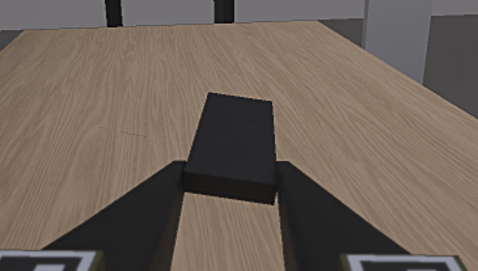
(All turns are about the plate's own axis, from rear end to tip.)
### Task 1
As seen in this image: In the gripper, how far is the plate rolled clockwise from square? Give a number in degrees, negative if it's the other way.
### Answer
8
